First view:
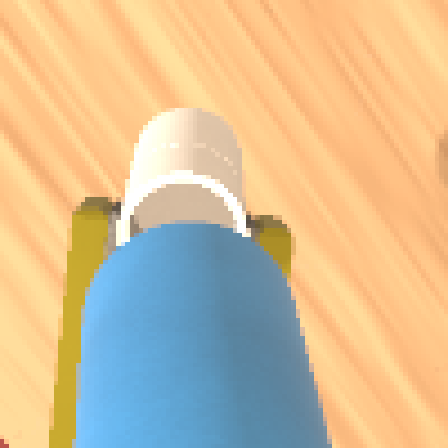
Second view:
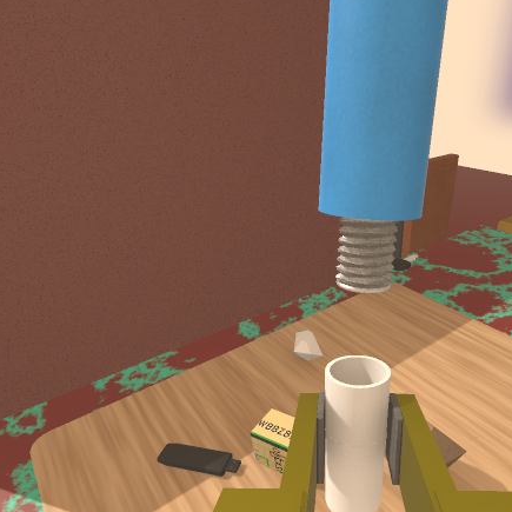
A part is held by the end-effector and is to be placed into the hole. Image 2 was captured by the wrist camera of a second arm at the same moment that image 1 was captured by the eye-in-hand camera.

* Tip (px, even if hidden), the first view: (185, 278)
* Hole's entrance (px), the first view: (182, 236)
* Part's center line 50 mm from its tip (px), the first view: (198, 418)
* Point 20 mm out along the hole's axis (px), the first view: (179, 274)
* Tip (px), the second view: (363, 285)
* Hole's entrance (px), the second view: (357, 370)
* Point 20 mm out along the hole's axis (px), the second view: (360, 309)
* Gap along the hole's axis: 27 mm
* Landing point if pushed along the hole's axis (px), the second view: (359, 367)
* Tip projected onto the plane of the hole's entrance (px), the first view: (188, 226)

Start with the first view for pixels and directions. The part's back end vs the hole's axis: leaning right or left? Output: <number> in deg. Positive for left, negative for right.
-3

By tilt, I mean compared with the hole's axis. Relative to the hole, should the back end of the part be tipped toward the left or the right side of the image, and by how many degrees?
Toward the left side, 3 degrees

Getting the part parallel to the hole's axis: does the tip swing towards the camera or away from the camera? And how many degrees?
0°

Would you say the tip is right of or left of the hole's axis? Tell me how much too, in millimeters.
Right, 1 mm
